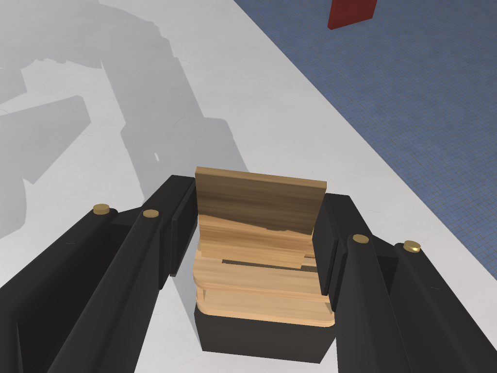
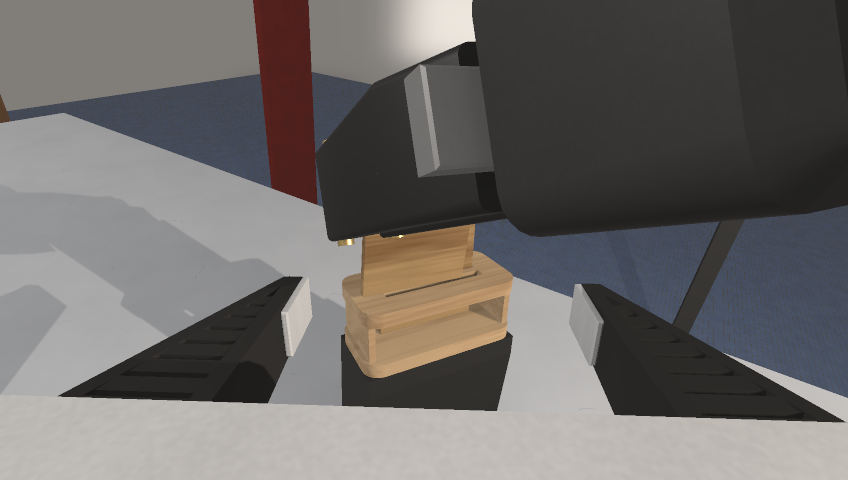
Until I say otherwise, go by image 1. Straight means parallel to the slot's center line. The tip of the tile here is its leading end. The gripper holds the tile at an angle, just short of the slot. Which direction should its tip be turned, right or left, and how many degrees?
Right, 2 degrees
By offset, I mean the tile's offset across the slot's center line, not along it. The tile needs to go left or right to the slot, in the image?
Right
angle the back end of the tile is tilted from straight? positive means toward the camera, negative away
+5°
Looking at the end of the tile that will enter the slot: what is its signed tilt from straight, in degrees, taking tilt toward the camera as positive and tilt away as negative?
-5°
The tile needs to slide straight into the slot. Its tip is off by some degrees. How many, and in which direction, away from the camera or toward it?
5 degrees, away from the camera.
